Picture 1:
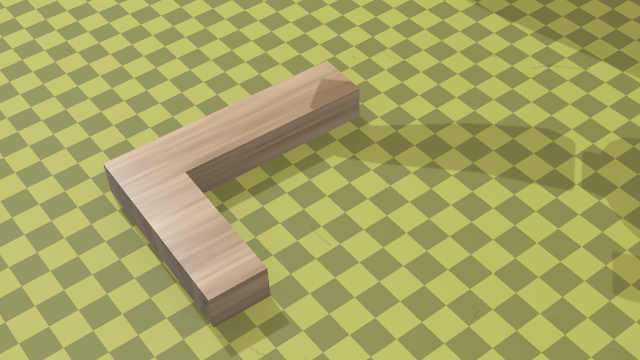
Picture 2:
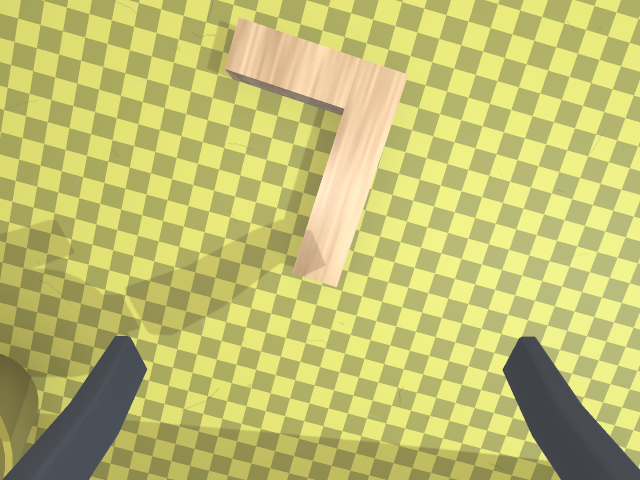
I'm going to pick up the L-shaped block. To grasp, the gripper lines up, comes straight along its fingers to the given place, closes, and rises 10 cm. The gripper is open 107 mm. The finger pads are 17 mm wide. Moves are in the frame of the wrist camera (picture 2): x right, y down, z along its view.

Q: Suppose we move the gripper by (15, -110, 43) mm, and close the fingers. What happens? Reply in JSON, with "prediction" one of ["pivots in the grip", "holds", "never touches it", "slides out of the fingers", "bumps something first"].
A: {"prediction": "never touches it"}

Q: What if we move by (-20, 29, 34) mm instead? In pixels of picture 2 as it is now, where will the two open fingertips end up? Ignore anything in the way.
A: (131, 400) and (410, 401)

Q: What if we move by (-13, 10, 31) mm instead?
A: (147, 353) and (432, 354)
